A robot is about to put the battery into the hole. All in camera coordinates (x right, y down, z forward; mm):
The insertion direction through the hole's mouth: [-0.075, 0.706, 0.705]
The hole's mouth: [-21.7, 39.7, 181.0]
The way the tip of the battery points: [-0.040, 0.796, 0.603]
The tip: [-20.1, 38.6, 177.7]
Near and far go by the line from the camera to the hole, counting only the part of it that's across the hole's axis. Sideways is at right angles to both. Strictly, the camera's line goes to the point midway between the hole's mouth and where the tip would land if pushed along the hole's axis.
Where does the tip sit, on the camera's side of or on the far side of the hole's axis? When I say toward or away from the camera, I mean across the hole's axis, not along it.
Camera's side
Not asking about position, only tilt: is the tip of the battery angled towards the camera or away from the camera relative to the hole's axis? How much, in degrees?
Towards, 8 deg
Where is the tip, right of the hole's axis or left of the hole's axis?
Right
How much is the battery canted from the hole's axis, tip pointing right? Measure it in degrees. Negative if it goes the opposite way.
+1
